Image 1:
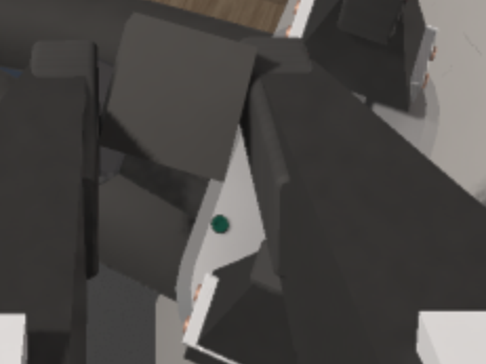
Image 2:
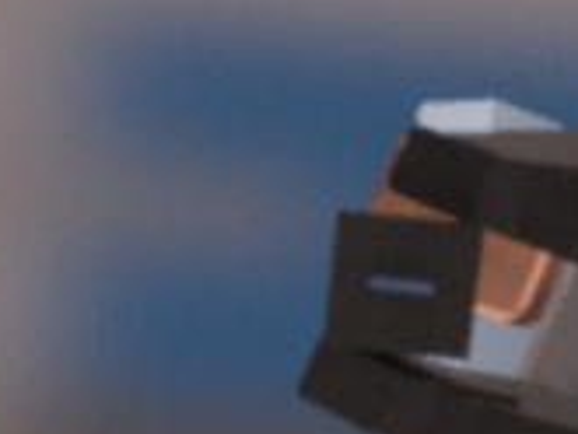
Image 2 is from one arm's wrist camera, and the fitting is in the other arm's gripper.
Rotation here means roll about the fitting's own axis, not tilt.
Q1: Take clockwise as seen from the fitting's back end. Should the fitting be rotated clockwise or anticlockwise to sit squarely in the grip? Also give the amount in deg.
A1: 17 degrees anticlockwise
